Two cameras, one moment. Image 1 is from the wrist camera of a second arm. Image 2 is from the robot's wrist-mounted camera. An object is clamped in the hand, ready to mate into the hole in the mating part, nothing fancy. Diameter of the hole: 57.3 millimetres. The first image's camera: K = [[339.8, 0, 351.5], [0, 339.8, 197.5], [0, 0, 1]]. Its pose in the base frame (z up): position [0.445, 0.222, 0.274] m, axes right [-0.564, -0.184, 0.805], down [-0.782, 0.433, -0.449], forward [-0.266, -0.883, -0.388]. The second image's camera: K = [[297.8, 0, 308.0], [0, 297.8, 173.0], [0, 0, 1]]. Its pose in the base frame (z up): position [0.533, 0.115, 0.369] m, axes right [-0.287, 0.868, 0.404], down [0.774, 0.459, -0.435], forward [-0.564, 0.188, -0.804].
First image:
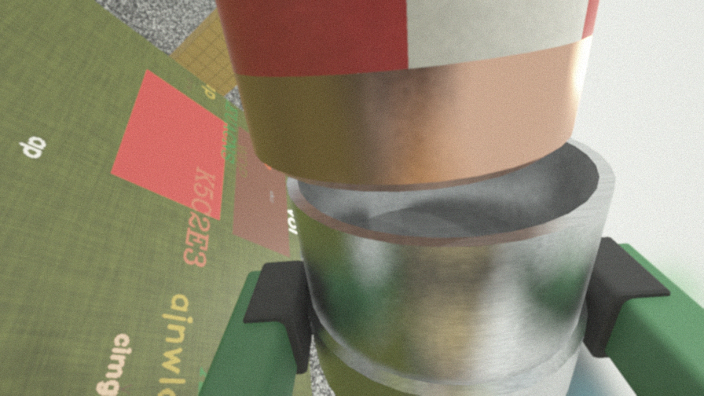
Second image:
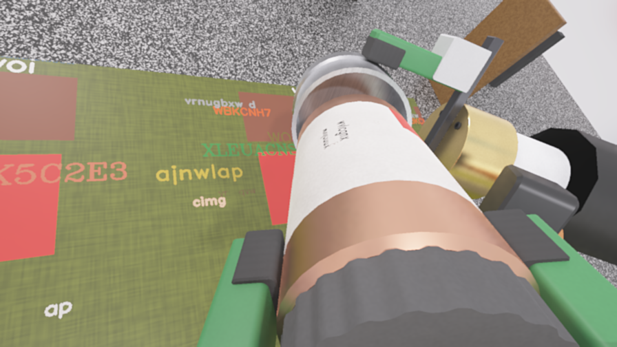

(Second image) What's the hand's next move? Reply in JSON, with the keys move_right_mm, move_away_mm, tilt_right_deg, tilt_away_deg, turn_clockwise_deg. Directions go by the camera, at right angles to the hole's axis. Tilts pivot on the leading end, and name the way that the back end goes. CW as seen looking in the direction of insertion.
{"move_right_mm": 2.1, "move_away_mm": -6.8, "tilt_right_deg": 0, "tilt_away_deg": 0, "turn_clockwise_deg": 0}
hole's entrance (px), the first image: x=433, y=159
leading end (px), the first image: x=402, y=130
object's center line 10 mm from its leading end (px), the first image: x=399, y=76
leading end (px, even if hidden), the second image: x=352, y=148
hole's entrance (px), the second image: x=351, y=129
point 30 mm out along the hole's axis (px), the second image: x=359, y=154
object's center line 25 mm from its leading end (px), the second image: x=359, y=172
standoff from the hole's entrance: 7.7 mm
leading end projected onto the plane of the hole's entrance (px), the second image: x=350, y=142
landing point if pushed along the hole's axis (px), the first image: x=403, y=167
